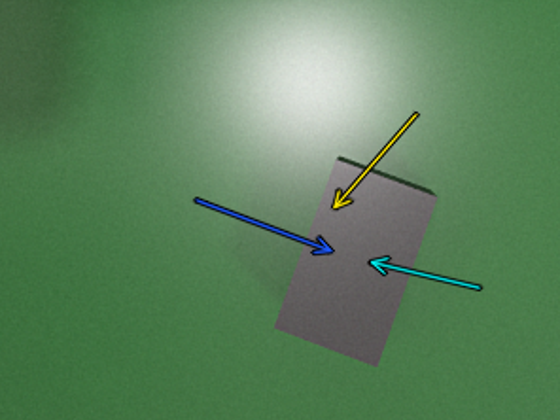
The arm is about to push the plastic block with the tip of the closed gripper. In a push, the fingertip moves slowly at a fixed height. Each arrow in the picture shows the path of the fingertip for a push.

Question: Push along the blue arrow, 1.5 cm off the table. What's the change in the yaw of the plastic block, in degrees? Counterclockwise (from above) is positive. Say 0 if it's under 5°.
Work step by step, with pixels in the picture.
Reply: The push goes from (196, 200) to (330, 250).
In the picture, it goes mostly right.
The center of mass is at (357, 254). Projected to the push's height, it's at (356, 258).
The push's line passes through the center of mass.
Pushing right, through the center of mass, slides it with almost no turn.
Answer: 0
